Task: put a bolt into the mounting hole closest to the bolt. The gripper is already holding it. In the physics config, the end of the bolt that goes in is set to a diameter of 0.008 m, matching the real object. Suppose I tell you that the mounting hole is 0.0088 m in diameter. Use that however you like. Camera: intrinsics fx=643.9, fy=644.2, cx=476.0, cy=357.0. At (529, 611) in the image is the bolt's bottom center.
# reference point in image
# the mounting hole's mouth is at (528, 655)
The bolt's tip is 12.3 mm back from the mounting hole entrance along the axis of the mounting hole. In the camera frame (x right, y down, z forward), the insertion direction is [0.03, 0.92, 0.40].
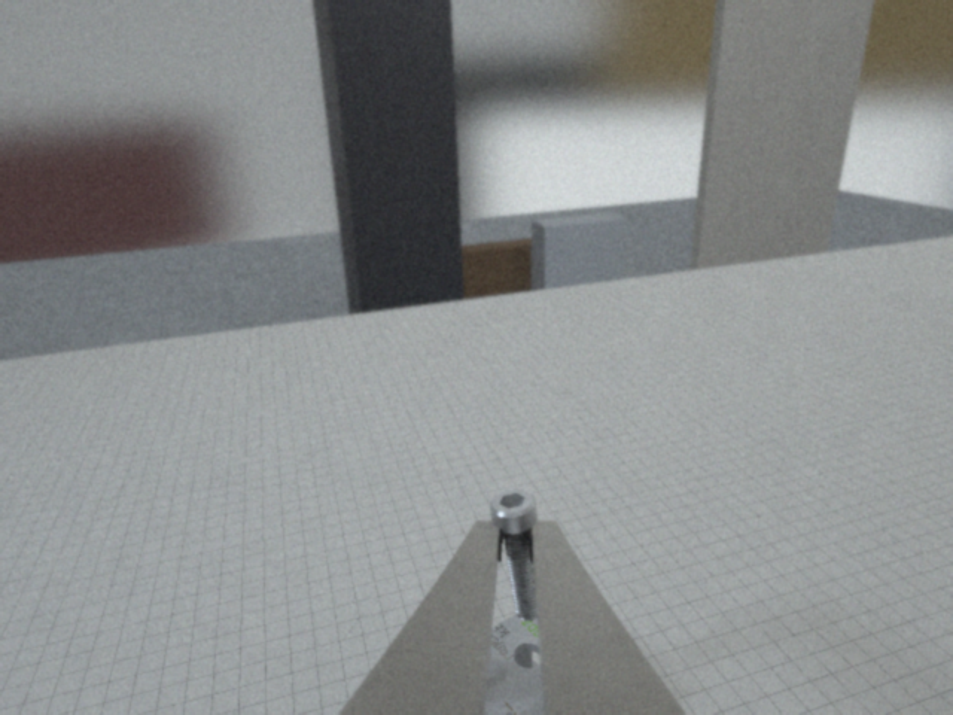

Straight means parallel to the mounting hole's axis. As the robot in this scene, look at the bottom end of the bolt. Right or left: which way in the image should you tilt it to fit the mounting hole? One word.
left
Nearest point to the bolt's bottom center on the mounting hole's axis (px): (528, 623)
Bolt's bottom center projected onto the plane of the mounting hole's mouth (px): (529, 643)
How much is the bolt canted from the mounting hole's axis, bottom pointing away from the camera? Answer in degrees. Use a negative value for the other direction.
-1
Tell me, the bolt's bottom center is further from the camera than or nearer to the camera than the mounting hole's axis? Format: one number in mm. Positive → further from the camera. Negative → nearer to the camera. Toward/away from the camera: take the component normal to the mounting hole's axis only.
4.2
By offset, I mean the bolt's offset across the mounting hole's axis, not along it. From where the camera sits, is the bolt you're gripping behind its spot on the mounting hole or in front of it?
Behind
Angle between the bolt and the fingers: 67 degrees
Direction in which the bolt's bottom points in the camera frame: [0.15, 0.92, 0.37]
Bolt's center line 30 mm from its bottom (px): (516, 526)
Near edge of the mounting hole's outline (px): (528, 668)
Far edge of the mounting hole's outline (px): (528, 643)
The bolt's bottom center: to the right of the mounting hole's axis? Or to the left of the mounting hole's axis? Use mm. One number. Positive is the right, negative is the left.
0.3
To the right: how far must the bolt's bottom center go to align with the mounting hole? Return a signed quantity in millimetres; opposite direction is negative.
-0.3
